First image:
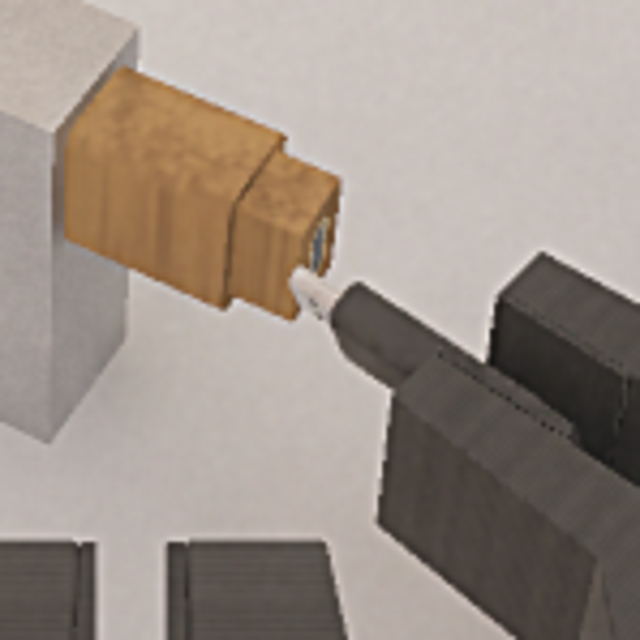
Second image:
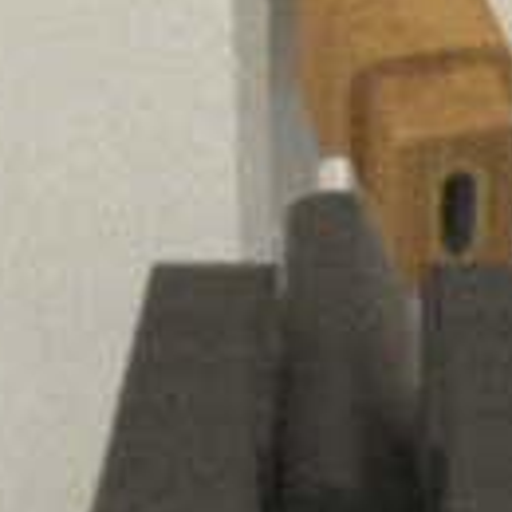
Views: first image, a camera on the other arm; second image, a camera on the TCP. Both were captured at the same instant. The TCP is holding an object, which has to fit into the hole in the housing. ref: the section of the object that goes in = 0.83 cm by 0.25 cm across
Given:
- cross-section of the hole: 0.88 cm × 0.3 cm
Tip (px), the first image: (300, 285)
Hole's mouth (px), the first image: (317, 251)
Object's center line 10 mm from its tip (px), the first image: (372, 333)
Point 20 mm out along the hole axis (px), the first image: (480, 322)
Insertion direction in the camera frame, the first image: [-0.87, -0.36, 0.34]
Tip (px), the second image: (350, 198)
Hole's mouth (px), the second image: (457, 214)
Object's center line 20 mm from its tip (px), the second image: (350, 385)
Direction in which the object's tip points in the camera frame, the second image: [0.00, -0.45, 0.89]
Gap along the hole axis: 2.0 mm
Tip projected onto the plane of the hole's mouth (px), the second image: (344, 181)
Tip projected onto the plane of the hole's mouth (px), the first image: (283, 277)

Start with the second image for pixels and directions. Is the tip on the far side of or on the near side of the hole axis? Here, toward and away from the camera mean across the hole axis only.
Near side

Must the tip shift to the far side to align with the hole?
Yes

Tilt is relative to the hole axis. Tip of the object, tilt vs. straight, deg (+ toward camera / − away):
-5.4°

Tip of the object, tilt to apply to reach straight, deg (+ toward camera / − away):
5.4°

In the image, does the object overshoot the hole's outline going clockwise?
No.

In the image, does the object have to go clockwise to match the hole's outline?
Yes.

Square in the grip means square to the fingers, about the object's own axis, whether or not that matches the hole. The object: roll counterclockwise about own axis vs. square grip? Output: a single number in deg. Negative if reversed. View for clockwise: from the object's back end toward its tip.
21.8

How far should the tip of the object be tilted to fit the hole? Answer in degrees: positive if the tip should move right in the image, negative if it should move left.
-11.6°

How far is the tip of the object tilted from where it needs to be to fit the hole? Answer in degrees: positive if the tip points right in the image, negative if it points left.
+11.6°
